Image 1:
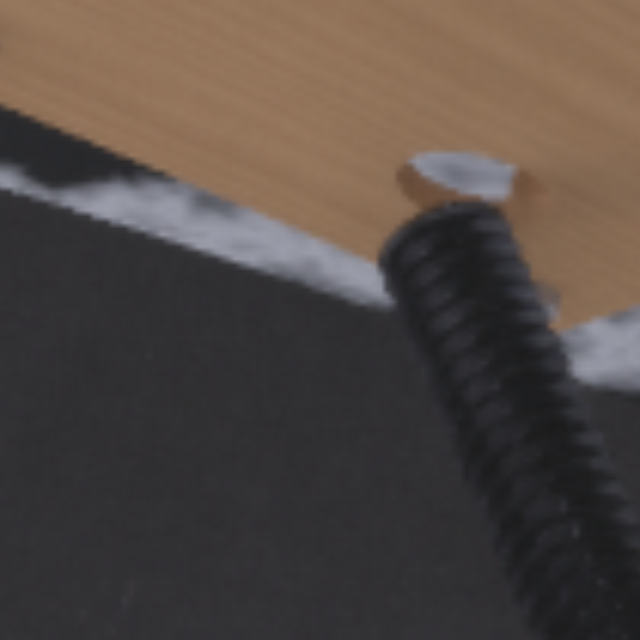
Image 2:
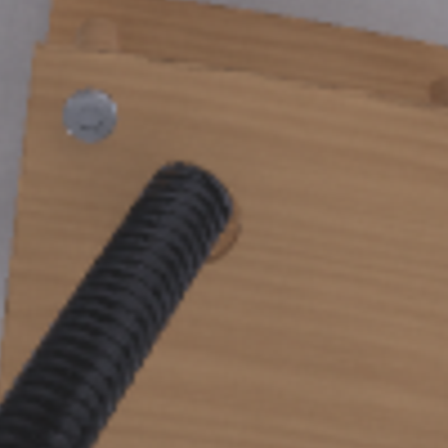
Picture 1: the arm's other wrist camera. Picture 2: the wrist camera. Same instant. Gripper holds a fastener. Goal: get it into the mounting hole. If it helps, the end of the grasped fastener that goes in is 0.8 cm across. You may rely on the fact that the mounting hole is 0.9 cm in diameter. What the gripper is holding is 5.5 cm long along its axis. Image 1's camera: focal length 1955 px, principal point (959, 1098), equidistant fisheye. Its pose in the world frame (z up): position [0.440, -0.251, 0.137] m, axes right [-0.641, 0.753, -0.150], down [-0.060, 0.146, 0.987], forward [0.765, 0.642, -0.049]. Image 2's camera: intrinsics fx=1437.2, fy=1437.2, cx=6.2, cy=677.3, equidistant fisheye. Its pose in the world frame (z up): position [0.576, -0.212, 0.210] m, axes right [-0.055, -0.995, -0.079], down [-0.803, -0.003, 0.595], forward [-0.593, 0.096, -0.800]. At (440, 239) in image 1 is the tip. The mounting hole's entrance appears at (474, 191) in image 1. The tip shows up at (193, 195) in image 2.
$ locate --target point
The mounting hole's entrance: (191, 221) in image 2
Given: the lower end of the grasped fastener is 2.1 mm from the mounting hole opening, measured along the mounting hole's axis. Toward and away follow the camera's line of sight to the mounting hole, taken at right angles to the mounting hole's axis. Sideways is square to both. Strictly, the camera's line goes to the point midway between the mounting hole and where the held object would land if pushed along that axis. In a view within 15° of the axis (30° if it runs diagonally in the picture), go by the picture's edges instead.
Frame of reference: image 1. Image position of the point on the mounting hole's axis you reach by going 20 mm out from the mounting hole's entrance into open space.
(392, 521)

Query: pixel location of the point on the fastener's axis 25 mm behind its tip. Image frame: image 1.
(599, 609)

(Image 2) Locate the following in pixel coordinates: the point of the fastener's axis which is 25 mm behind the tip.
(68, 389)

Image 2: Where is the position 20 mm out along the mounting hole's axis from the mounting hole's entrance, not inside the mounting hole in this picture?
(200, 302)

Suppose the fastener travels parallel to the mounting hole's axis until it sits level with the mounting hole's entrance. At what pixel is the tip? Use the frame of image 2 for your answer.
(192, 188)

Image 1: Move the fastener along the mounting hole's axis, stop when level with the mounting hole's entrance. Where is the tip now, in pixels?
(448, 207)

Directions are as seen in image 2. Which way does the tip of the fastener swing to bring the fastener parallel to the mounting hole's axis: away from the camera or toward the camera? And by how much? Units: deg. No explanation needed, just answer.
away, 20°

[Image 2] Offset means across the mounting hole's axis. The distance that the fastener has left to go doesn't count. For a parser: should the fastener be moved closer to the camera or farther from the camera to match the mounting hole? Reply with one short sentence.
It should be moved farther from the camera.

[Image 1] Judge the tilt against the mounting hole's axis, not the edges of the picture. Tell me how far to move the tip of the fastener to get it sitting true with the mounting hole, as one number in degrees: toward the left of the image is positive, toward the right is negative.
-31°

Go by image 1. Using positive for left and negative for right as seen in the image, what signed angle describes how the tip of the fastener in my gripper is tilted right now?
31°
